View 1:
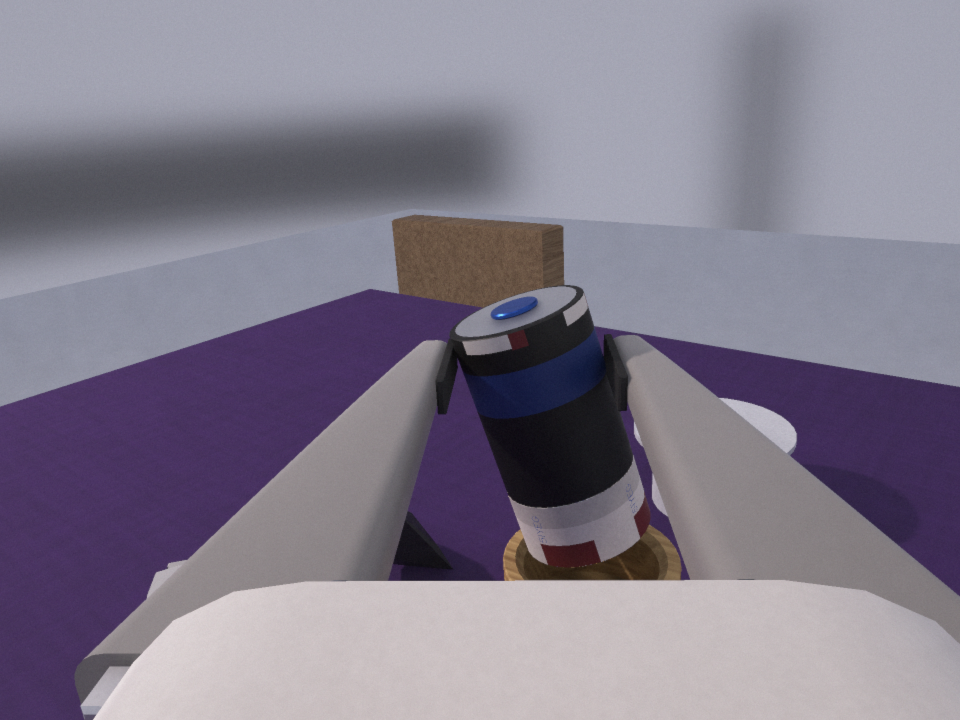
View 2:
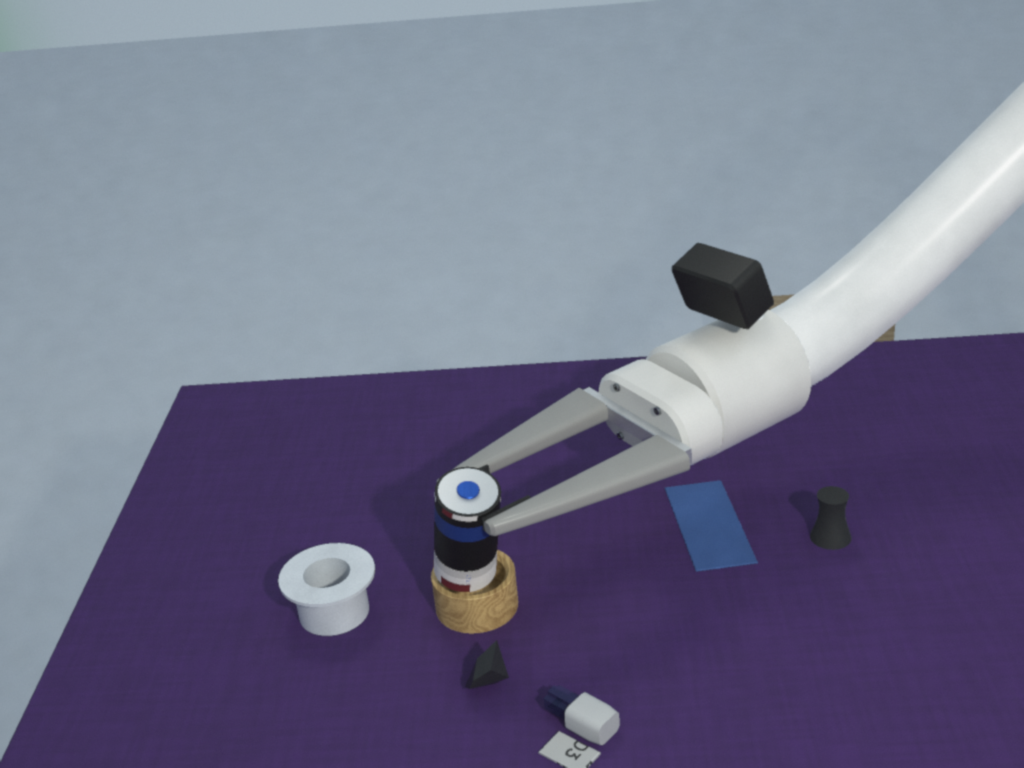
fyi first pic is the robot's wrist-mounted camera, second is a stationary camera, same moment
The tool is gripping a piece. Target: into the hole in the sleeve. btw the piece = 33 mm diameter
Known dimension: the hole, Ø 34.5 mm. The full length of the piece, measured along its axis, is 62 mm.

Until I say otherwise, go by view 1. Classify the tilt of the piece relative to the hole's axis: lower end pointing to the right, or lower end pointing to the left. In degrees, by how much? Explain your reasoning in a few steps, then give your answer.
Lower end at x=587, y=527
50 mm back along its center line: x=529, y=353
If it were straight, that would be at x=586, y=345
The difference has a component of 57.5 px to the left
At about 4.25 px/mm, that's 57.5 / 4.25 = 13.5 mm
Its rear end leans asin(13.5 / 50) = 16° that way, so its lower end points to the right
Answer: right, 16 deg

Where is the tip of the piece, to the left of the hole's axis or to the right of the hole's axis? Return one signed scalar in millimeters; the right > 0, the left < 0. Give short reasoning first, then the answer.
Lower end at x=587, y=527, hole at x=590, y=556
Gap along the axis ≈ 5.7 mm
Pushed straight in, it lands at x=587, y=545
Its miss has a component of 2.5 px to the left
Scale that way ≈ 3.91 px/mm
Offset = 2.5 / 3.91 = 0.6 mm
Answer: -0.6

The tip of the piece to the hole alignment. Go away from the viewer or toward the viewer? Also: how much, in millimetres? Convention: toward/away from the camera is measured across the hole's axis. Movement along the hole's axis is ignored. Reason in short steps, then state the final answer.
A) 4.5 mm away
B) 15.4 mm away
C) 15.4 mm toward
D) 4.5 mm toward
View 1: lower end at x=587, y=527, hole at x=590, y=556
View 2: lower end at x=464, y=567, hole at x=472, y=571
Let g be the gap along the axis, d the offset away from view 1's camera, and s the offset to the right in view 1
s ≈ -0.6 mm
In view 1 it looks 7.2 mm out along the axis: 0.81 g + 0.59 d = 7.2
In view 2 it looks -3.9 mm across the axis (right is positive): -0.91 d - 0.4 s = -3.9
Solving: g = 5.6 mm, d = 4.5 mm
Answer: D
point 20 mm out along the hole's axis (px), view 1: x=590, y=488
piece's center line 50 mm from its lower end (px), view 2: x=467, y=505
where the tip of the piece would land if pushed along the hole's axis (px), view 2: x=466, y=575

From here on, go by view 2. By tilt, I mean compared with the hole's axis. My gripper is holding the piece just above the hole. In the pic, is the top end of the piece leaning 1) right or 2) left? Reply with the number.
1

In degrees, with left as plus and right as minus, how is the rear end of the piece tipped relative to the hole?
-6°
